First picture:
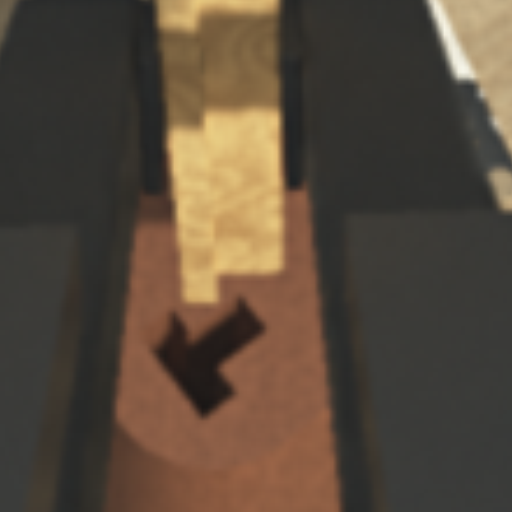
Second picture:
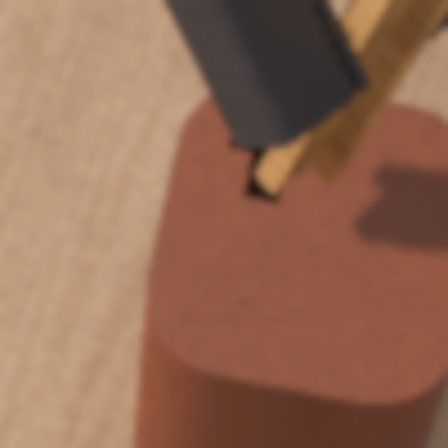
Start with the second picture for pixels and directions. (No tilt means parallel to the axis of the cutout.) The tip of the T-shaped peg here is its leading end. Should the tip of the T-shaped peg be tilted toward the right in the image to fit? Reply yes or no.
yes
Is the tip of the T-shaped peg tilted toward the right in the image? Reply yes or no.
no
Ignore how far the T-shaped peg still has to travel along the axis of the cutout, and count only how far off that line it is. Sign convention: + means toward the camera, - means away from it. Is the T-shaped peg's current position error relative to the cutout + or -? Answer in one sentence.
The error is +.
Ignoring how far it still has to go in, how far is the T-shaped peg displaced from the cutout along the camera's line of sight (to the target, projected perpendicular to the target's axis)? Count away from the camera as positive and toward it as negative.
-5 mm
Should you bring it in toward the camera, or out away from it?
Out away from it
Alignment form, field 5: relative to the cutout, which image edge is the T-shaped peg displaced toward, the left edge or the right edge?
Right edge
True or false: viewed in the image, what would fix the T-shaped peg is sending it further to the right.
False
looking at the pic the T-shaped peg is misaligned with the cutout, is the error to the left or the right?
to the right
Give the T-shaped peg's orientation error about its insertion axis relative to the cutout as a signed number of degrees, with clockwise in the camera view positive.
37°
